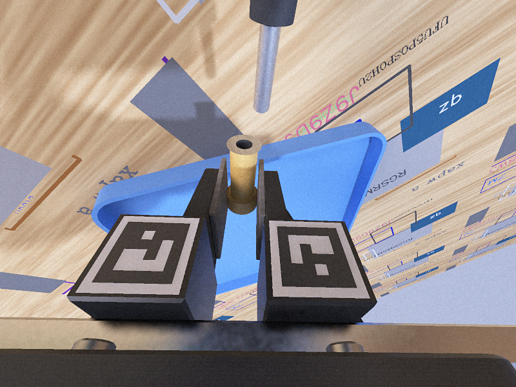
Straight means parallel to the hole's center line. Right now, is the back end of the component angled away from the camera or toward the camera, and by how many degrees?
Toward the camera, 7 degrees

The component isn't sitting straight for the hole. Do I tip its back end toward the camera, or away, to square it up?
Away

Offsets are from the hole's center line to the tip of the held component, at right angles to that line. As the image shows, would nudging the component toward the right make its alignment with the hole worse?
Yes

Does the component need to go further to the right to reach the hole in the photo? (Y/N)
N
